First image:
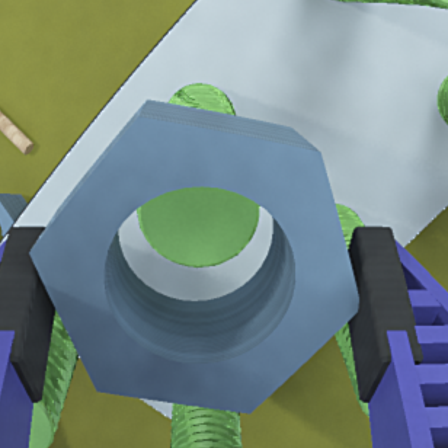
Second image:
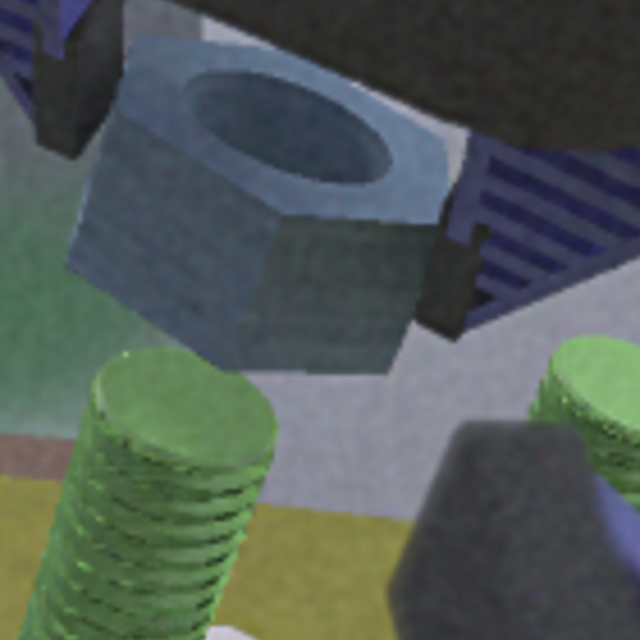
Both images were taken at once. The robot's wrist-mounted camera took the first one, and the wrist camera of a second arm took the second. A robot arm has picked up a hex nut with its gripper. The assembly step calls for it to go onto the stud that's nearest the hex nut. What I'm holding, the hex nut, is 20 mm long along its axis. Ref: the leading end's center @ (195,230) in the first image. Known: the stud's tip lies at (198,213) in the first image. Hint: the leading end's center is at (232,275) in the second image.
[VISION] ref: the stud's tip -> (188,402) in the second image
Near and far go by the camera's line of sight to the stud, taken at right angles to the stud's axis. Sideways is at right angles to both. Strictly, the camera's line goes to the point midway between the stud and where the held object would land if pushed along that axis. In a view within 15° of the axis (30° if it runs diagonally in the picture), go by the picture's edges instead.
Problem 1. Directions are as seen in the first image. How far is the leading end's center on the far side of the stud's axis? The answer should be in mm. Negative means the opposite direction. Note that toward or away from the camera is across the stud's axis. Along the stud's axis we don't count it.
-3
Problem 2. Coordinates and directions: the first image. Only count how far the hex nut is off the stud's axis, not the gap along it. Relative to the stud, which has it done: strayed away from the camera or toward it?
toward
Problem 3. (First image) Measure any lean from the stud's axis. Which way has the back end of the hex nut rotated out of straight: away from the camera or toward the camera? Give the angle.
Toward the camera, 3.5°
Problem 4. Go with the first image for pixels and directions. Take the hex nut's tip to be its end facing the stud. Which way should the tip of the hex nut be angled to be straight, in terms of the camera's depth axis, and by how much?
Toward the camera, 3.5°
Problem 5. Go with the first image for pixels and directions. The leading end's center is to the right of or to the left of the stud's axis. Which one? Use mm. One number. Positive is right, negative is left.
0
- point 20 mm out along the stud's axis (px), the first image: (198,257)
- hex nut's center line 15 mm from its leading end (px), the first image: (198,265)
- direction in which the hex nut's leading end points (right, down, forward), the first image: [-0.04, -0.43, 0.90]
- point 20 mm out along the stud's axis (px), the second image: (232,264)
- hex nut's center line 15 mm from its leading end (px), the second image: (273,166)
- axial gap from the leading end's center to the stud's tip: 17 mm
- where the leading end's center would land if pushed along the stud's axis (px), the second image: (196,389)
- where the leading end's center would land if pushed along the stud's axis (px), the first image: (196,196)
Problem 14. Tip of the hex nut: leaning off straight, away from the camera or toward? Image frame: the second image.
Toward
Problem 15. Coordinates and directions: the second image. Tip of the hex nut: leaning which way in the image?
Left
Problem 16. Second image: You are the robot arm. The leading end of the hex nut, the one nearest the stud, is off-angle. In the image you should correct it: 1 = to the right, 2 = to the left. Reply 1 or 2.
1
